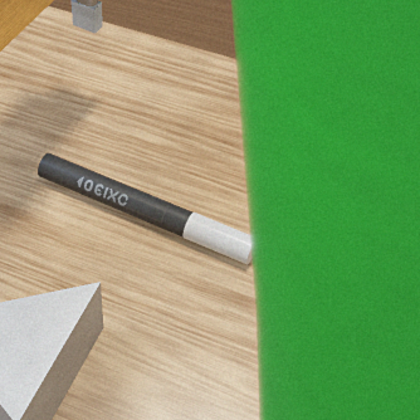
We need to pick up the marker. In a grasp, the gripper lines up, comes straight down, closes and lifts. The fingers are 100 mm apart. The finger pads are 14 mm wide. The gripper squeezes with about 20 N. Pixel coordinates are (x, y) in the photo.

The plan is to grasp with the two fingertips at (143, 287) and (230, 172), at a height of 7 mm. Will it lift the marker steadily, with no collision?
Yes
